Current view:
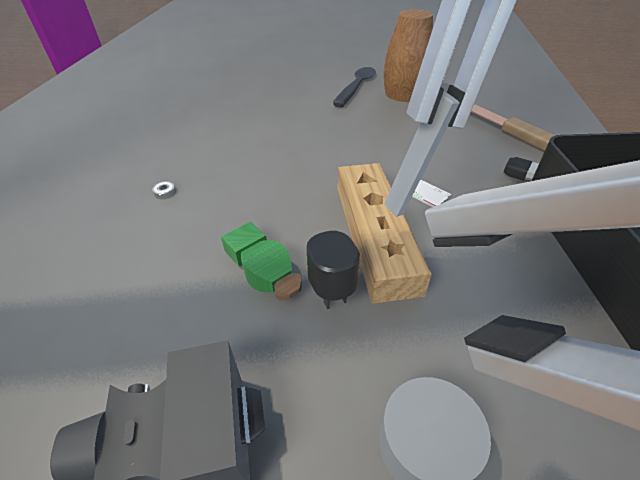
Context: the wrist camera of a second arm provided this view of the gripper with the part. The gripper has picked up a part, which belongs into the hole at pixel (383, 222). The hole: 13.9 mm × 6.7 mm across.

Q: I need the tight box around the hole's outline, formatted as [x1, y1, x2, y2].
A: [376, 215, 390, 229]
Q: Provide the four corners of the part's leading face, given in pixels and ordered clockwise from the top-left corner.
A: (385, 205), (389, 204), (400, 215), (396, 216)
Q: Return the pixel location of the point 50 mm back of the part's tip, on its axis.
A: (423, 146)
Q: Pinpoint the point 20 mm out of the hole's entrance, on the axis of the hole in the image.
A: (386, 200)
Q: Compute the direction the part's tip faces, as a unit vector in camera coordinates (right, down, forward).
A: [-0.22, 0.69, 0.69]
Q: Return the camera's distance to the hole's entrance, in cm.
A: 28.8 cm
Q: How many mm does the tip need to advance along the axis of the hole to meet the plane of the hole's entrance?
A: 24.2 mm
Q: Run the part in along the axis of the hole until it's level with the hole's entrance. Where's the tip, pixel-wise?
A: (388, 236)
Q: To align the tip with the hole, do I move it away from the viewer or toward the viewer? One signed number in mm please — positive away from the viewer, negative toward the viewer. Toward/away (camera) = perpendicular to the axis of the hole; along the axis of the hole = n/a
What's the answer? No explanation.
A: 14.5
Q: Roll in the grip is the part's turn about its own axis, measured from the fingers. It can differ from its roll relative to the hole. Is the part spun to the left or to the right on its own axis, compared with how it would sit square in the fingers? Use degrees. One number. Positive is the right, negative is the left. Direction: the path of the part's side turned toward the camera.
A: 25
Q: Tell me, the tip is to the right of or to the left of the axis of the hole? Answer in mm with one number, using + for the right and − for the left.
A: 5.4
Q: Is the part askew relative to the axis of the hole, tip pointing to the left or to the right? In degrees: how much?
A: Left, 13 degrees
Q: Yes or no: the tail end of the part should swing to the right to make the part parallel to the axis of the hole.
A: No
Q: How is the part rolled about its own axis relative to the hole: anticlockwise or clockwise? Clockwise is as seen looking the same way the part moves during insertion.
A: Anticlockwise
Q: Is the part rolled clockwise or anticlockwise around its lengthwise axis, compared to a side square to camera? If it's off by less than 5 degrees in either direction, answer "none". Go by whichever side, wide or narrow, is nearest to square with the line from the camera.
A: Clockwise
